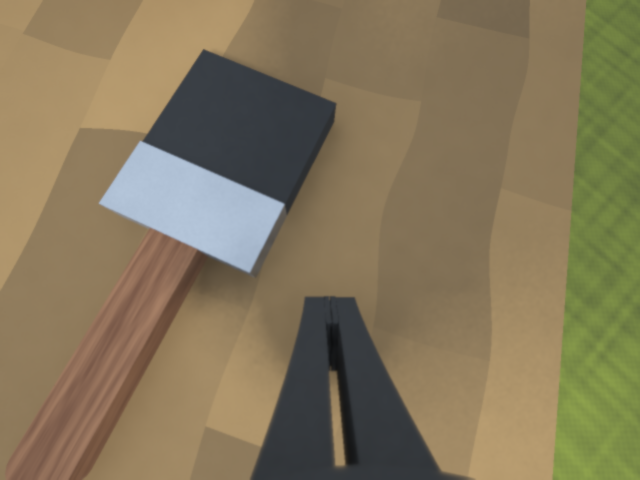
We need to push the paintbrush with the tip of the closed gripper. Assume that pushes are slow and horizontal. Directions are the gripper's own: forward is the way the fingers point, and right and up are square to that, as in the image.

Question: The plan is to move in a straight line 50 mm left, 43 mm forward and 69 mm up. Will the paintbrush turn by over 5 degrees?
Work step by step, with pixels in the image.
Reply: The push goes from [328, 318] to [200, 101].
In the image, it goes mostly up.
The center of mass is at [195, 216].
The push's line passes right of the center of mass.
Pushing up, right of the center of mass, turns it counterclockwise.
Answer: Yes

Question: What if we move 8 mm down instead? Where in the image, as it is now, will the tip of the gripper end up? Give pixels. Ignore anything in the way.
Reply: [329, 339]

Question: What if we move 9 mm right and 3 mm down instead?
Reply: [354, 325]

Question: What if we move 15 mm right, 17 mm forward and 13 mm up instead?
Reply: [367, 263]

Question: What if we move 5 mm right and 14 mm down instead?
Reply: [343, 355]
